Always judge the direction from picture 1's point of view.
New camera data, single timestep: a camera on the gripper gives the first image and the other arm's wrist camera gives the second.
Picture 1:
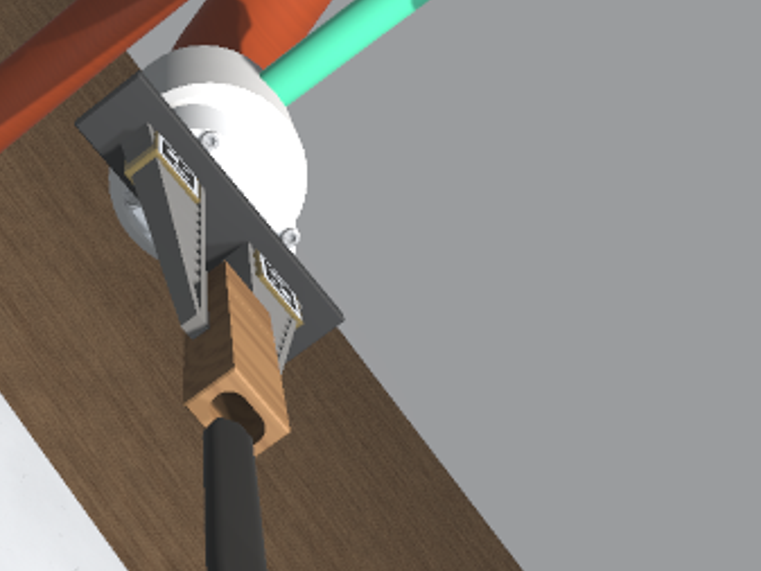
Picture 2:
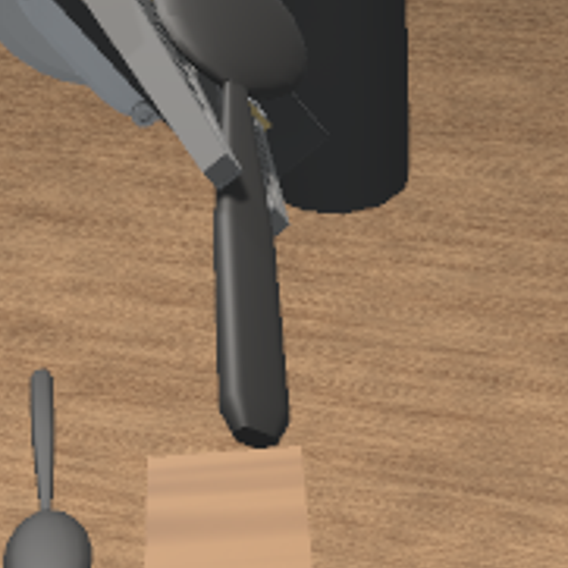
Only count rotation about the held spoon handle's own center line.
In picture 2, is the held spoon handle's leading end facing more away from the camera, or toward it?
toward
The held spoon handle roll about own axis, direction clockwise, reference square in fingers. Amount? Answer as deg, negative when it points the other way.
26
